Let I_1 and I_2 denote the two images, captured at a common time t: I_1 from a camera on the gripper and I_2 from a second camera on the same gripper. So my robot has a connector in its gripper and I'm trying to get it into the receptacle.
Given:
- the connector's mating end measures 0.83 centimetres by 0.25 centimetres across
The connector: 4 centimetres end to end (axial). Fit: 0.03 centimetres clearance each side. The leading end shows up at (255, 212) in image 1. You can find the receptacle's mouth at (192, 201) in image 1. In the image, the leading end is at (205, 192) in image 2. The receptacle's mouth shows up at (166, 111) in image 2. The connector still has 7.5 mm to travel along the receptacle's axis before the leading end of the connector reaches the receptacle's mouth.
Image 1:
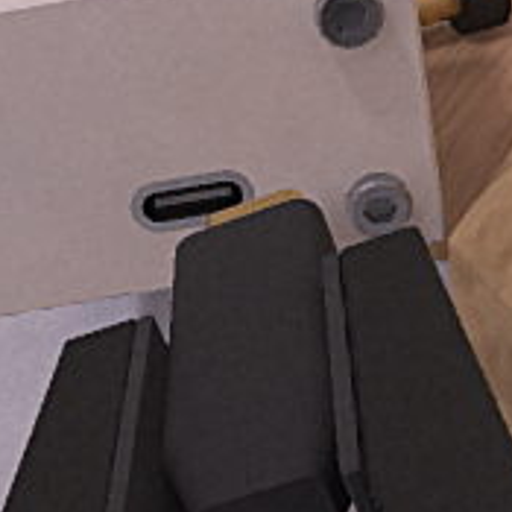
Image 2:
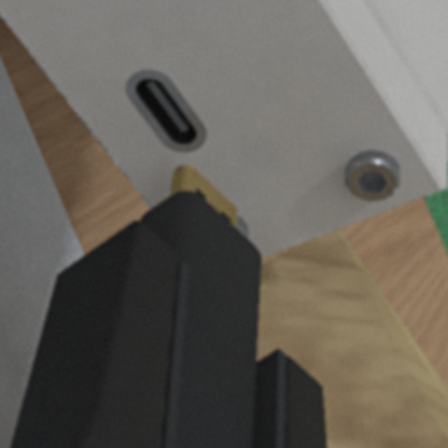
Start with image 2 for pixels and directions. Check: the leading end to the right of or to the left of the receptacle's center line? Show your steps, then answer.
Leading end at (205, 192), receptacle at (166, 111)
Gap along the axis ≈ 7.5 mm
Pushed straight in, it lands at (213, 144)
Its miss has a component of 52.6 px right
Scale that way ≈ 10.05 px/mm
Offset = 52.6 / 10.05 = 5.2 mm
Final answer: right
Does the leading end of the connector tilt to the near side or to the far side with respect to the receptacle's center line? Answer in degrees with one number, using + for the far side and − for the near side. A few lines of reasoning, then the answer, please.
If it were straight, the connector would be seen about 40° from end-on
It's seen about 38° from end-on
Its back end leans 40 - 38 = 2° to the near side, so its leading end points to the far side
Final answer: 2
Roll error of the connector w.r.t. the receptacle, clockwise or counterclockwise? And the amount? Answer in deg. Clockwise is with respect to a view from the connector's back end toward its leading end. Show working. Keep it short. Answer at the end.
Across its leading end, its midline runs from (177, 165) to (233, 217)
Matched to the receptacle, that would run from (183, 162) to (227, 221)
So it's rolled about 10° counterclockwise
Final answer: counterclockwise, 10 degrees
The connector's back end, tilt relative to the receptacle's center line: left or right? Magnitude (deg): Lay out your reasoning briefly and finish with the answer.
Leading end at (205, 192)
30 mm back along its center line: (186, 407)
If it were straight, that would be at (166, 414)
The difference has a component of 17.3 px right
At about 11.69 px/mm, that's 17.3 / 11.69 = 1.5 mm
Its back end leans asin(1.5 / 30) = 3° that way, so its leading end points left
Final answer: right, 3 degrees
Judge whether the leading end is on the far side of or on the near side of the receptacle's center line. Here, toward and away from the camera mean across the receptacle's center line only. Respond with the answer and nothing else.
far side
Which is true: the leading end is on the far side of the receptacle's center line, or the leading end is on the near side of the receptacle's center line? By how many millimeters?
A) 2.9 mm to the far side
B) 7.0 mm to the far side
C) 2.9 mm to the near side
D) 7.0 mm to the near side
A
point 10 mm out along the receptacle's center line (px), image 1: (191, 262)
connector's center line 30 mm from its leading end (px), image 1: (264, 425)
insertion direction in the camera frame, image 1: [-0.04, -0.50, 0.86]
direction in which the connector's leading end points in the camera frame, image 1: [-0.02, -0.45, 0.90]
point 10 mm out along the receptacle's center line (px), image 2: (153, 175)
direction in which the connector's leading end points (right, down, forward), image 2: [0.03, -0.67, 0.74]
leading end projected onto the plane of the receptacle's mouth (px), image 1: (252, 169)
